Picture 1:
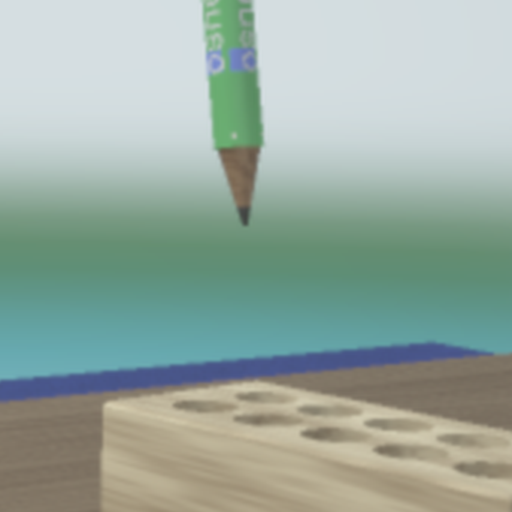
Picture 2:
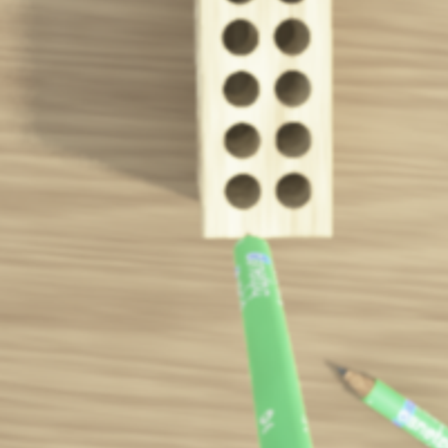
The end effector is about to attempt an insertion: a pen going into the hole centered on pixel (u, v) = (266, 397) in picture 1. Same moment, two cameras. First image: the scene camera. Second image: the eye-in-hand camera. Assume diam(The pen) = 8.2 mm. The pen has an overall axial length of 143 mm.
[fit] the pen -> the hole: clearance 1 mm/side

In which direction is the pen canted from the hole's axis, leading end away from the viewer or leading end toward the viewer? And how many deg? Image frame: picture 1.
toward, 5°
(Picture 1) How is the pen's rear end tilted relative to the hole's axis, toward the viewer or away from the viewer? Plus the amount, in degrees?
away, 5°
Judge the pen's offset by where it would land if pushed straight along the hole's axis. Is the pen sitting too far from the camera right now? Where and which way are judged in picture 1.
Yes
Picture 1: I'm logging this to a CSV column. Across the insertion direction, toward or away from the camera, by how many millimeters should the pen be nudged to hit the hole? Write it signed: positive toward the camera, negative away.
4
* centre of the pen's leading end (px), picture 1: (245, 225)
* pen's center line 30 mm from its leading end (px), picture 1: (230, 42)
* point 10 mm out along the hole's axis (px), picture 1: (267, 334)
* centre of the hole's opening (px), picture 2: (242, 191)
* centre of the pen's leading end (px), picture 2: (247, 233)
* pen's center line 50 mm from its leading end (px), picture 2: (262, 315)
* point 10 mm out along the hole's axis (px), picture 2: (244, 198)
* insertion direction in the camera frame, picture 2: [0.09, -0.20, 0.98]
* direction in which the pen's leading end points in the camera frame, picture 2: [0.08, -0.33, 0.94]
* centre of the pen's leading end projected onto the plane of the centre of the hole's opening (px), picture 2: (241, 212)
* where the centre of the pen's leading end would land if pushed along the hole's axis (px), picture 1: (242, 392)
